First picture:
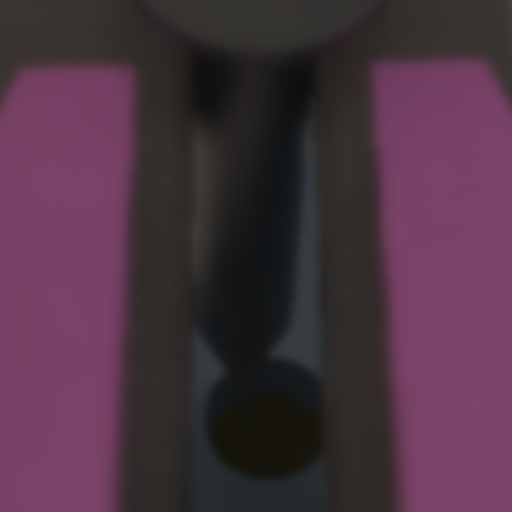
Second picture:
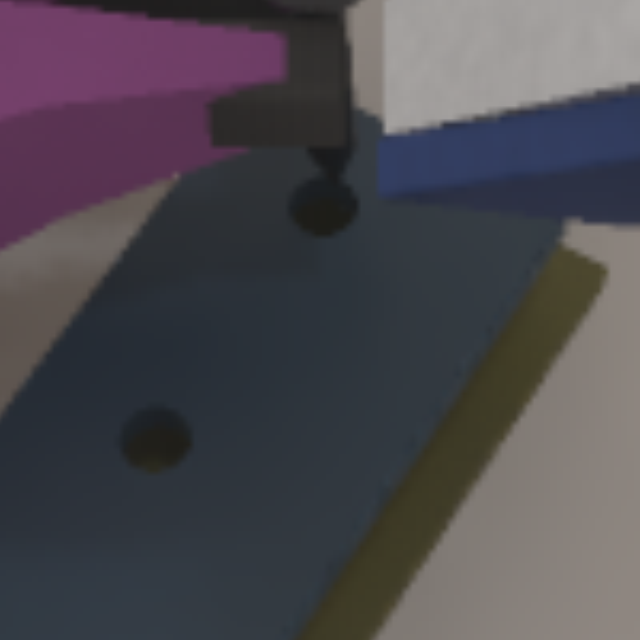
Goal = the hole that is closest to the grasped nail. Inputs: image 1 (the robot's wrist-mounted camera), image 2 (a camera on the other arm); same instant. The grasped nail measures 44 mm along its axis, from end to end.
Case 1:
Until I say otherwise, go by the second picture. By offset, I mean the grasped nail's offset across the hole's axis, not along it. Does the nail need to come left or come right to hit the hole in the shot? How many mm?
Left, 1.4 mm
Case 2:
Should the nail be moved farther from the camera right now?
No
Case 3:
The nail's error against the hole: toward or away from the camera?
Away
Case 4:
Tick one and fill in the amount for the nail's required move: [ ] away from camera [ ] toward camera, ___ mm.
Toward camera, 1.7 mm
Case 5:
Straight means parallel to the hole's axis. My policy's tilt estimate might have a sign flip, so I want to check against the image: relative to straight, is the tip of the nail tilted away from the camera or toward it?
The tip is tilted away from the camera.
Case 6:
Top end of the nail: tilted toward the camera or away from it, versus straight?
Toward
